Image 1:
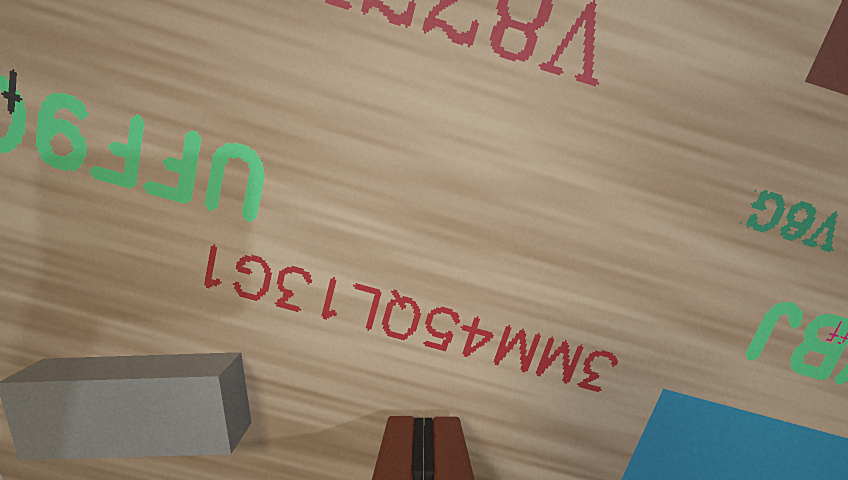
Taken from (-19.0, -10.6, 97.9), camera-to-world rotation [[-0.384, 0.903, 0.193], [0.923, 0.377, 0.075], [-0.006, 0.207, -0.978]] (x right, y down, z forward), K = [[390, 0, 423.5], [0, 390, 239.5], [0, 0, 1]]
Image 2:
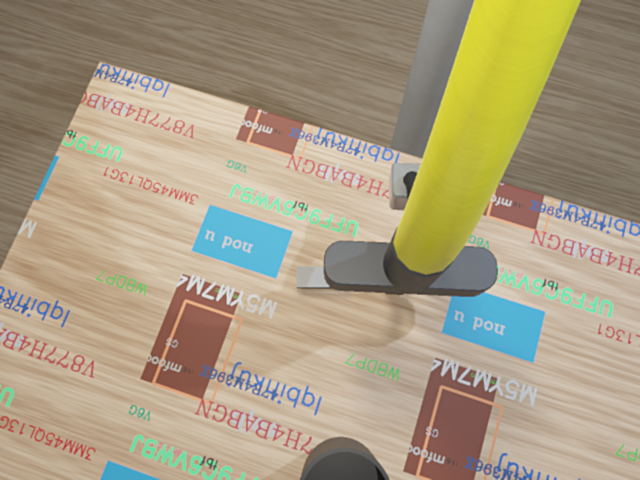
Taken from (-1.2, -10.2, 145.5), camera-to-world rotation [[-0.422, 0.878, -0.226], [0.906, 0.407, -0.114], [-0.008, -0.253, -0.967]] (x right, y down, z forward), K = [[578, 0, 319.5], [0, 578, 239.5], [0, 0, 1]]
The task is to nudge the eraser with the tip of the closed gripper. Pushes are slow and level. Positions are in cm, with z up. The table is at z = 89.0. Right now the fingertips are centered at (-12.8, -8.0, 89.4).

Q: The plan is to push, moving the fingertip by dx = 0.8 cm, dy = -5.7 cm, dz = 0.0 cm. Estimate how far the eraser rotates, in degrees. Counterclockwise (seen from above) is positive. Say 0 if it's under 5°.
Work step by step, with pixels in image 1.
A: The push goes from (423, 433) to (192, 381).
In image 1, it goes mostly left.
The center of mass is at (133, 404). Projected to the push's height, it's at (137, 401).
The push's line passes above the center of mass.
Pushing left, above the center of mass, turns it counterclockwise.
Answer: 6
